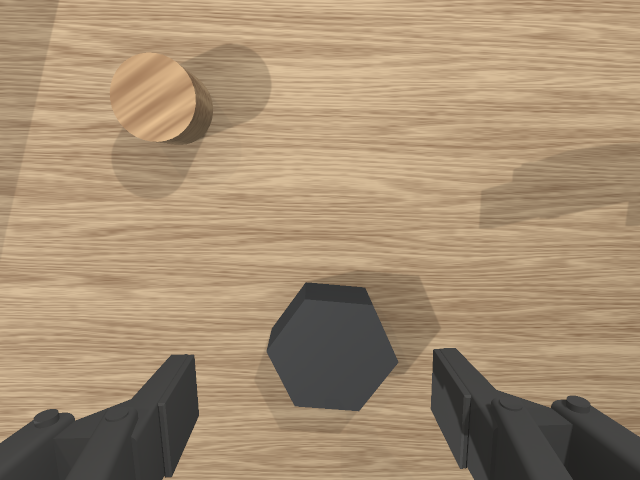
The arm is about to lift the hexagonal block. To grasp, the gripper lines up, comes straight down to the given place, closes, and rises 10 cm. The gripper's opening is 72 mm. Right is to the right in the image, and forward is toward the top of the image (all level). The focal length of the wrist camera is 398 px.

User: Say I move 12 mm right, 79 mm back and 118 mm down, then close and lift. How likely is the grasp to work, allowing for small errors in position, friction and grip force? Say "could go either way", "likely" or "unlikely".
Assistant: could go either way

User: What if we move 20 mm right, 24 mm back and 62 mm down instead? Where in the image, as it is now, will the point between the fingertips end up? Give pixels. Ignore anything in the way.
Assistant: [356, 356]

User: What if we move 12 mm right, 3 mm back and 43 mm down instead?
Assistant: [342, 333]

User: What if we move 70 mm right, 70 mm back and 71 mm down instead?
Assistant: [447, 430]

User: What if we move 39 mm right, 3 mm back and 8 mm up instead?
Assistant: [449, 406]

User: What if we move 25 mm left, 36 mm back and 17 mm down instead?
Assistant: [247, 448]

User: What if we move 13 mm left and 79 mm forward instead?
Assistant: [267, 115]

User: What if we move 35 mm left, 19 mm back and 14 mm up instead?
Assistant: [191, 473]
